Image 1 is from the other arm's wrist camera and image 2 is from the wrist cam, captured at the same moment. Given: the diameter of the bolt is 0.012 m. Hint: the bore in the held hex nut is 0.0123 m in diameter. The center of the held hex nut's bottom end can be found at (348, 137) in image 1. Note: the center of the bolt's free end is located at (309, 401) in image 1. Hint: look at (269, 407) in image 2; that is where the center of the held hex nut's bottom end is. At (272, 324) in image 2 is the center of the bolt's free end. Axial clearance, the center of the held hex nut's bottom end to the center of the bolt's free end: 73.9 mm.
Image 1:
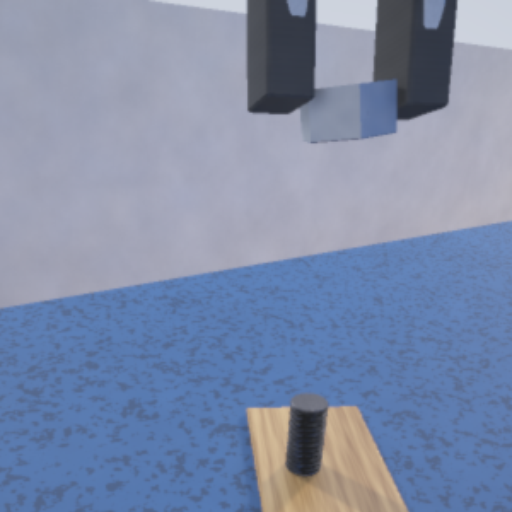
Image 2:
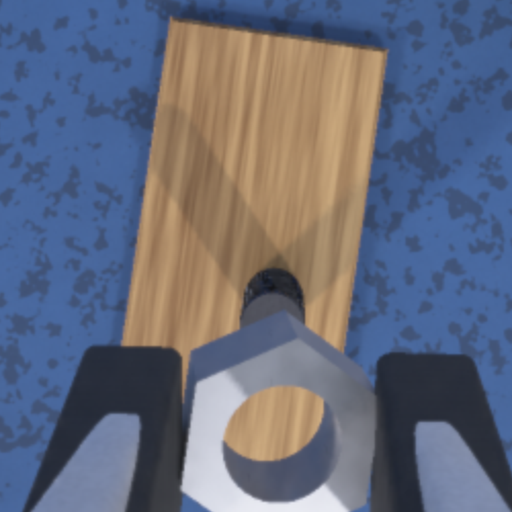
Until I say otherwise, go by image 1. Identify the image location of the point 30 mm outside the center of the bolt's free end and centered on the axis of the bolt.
(319, 308)
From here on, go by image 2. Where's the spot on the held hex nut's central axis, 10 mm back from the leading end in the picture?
(282, 443)
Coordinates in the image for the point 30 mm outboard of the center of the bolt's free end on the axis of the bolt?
(270, 370)
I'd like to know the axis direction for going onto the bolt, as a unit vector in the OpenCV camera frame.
[0.00, 0.01, 1.00]
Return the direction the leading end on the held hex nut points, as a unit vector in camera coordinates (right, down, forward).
[-0.14, -0.07, 0.99]
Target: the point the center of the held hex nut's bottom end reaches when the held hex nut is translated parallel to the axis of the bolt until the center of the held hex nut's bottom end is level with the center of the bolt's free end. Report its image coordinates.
(275, 281)
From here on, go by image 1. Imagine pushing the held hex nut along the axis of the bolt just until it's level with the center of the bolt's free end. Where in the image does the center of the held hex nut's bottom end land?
(316, 414)
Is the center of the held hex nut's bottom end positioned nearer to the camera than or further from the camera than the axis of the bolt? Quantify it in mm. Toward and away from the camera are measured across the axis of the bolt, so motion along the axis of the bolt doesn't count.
7.2 mm nearer
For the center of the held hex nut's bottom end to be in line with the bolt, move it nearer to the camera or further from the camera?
further
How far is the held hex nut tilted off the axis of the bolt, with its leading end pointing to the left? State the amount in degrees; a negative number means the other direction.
-9
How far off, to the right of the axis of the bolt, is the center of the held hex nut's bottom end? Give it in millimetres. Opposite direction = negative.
2.4
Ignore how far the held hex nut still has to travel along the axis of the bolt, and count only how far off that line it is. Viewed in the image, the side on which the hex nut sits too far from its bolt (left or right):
Right
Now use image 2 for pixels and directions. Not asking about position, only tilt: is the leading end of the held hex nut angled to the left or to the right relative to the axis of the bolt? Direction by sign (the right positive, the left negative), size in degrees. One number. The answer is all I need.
-8
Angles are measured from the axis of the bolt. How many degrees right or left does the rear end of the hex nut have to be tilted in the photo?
8° left.
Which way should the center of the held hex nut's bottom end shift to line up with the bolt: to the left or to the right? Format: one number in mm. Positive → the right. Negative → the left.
-0.5
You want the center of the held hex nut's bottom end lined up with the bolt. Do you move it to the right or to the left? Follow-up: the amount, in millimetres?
0.5 mm left
